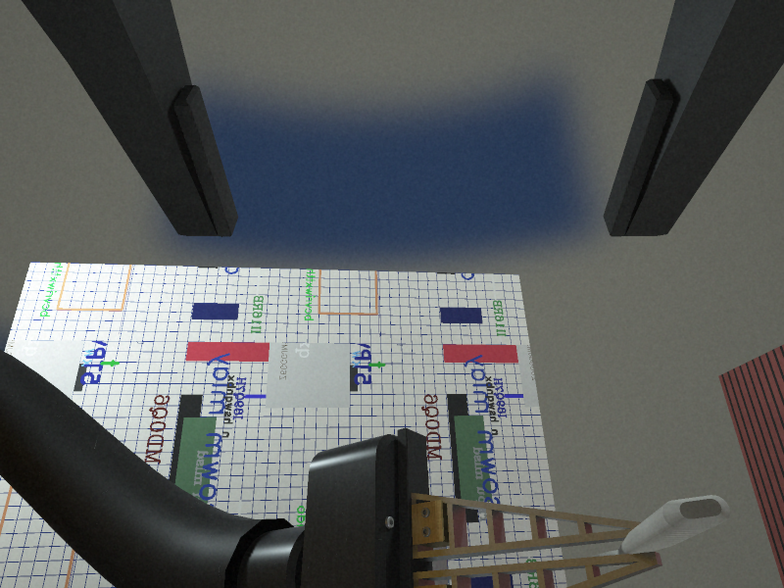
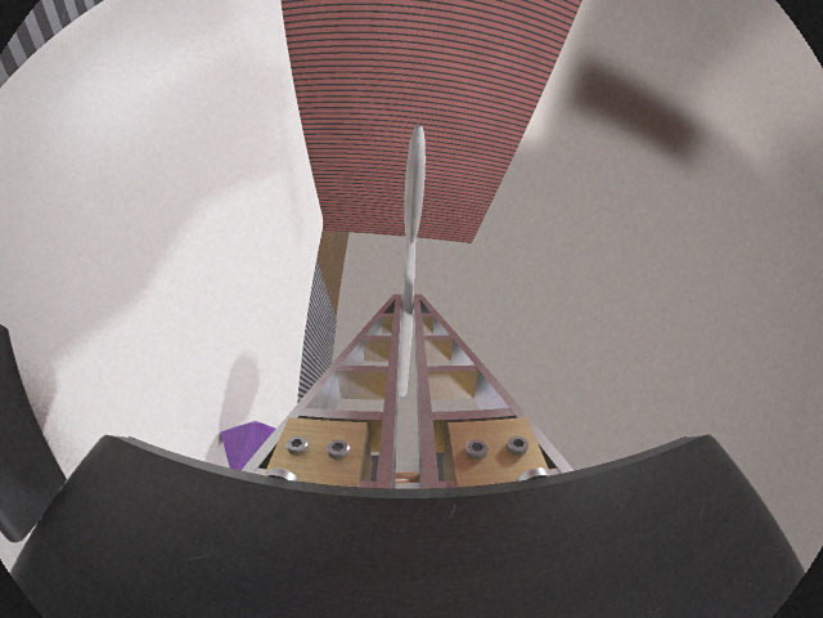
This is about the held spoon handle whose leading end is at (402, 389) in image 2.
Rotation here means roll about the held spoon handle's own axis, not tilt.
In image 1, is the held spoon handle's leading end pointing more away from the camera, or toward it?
toward
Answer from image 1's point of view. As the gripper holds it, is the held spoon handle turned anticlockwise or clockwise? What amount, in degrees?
anticlockwise, 5°
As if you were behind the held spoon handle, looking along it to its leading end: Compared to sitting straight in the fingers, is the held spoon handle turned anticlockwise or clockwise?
clockwise
